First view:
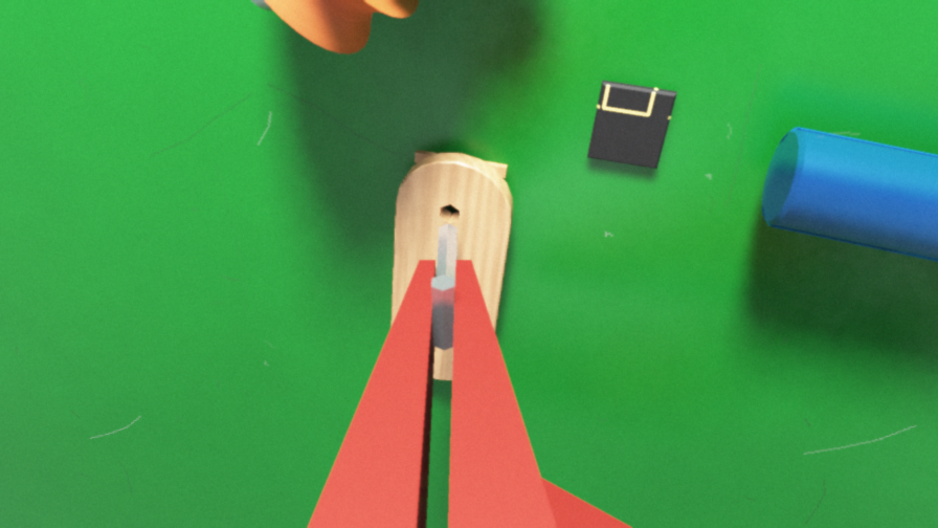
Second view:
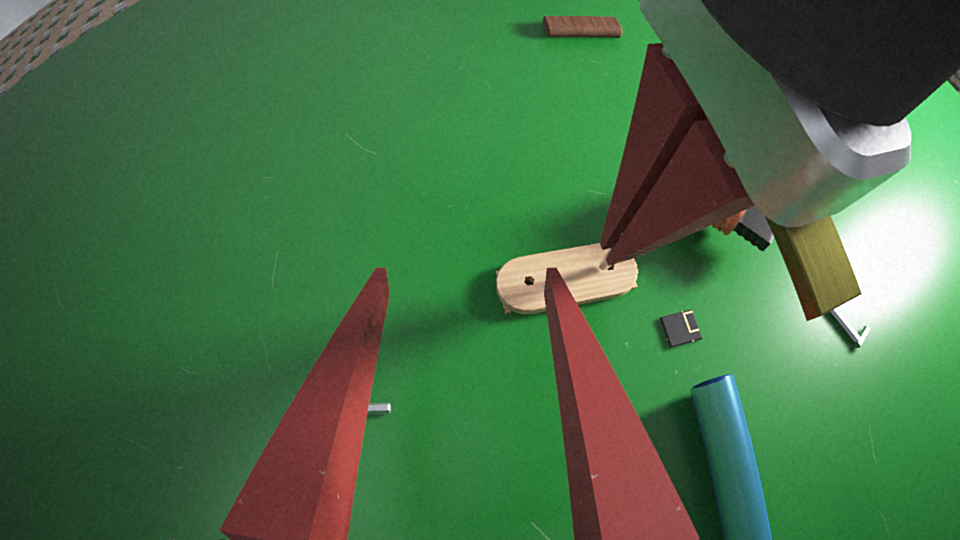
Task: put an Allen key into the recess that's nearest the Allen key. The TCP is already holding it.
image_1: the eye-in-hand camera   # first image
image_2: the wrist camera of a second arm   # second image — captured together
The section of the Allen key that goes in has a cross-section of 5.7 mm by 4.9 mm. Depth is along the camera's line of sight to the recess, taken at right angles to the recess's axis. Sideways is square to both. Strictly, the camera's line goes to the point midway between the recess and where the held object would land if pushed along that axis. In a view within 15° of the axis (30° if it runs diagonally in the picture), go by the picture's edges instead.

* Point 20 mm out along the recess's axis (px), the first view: [433, 255]
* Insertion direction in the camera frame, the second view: [0.02, 0.47, 0.88]
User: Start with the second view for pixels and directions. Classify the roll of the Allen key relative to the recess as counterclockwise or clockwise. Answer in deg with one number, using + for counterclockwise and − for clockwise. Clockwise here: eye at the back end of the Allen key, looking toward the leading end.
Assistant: +5.2
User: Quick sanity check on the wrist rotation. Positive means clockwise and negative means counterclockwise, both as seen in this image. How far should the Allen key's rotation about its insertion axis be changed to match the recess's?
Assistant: 5.2°
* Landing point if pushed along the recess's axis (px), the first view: [449, 227]
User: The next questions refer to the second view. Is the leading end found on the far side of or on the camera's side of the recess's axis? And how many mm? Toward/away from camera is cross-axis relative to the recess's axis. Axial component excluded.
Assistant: Camera's side, 3.0 mm
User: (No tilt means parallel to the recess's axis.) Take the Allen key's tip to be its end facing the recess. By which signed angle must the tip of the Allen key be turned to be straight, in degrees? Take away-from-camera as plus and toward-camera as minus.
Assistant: -8.0°
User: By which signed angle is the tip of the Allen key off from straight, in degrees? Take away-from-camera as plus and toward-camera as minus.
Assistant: +8.0°
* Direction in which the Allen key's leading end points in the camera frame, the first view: [0.00, -0.59, 0.81]
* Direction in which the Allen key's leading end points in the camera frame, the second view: [-0.02, 0.30, 0.95]
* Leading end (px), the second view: [603, 266]
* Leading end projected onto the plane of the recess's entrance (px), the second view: [602, 267]
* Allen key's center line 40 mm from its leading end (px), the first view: [444, 330]
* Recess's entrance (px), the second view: [609, 265]
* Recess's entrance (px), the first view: [449, 213]
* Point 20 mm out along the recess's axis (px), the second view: [618, 246]
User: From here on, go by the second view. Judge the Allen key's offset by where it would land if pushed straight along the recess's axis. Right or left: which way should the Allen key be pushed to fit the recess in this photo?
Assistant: It should be pushed to the right.
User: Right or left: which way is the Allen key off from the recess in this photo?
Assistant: It's off to the left.
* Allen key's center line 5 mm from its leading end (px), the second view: [606, 263]
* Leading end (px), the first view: [448, 231]
